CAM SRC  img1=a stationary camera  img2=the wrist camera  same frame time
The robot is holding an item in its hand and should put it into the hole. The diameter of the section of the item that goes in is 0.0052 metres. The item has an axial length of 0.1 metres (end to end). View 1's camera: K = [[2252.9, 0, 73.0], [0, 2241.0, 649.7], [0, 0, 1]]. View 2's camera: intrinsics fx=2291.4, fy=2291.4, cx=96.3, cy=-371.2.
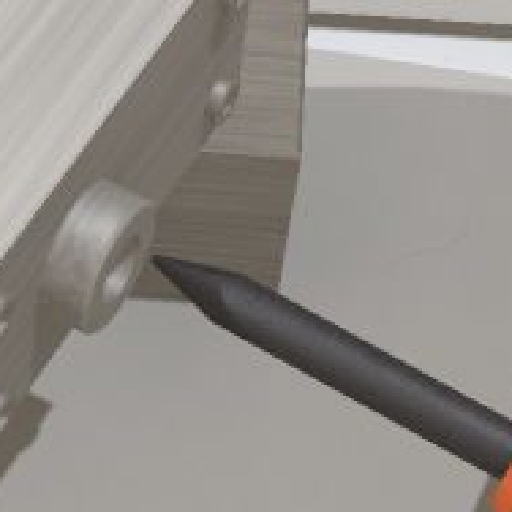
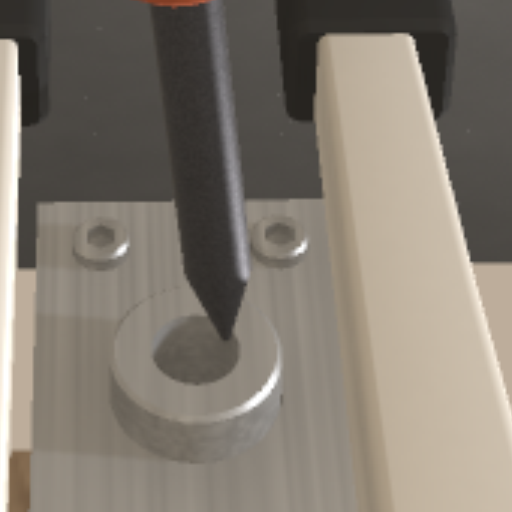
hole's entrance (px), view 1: (121, 269)
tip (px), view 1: (153, 257)
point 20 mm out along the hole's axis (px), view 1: (314, 362)
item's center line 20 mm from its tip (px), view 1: (345, 362)
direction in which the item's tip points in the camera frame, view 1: [-0.86, -0.50, 0.12]
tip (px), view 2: (225, 337)
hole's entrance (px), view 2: (195, 349)
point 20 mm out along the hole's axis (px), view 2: (197, 162)
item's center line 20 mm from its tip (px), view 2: (203, 148)
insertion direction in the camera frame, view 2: [0.02, 0.85, 0.52]
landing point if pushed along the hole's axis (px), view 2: (225, 360)
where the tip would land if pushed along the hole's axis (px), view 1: (128, 246)
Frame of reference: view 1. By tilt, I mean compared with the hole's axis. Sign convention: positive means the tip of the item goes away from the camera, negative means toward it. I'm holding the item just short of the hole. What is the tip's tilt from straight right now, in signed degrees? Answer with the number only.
-5
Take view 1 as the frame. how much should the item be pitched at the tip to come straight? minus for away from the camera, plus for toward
-5°
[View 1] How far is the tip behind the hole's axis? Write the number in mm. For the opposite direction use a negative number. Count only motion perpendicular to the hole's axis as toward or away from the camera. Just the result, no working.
-1.3
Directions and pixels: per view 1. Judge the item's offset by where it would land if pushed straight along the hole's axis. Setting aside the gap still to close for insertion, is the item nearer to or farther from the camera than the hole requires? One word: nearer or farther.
nearer
